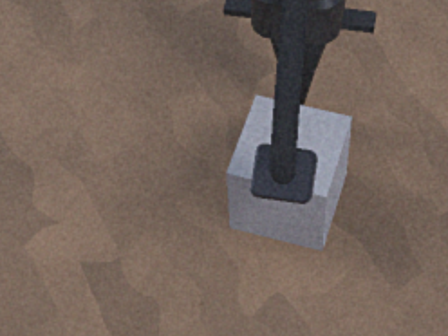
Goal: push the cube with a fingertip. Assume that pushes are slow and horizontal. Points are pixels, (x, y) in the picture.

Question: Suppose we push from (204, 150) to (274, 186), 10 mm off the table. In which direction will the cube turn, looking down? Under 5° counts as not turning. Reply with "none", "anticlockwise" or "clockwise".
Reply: none
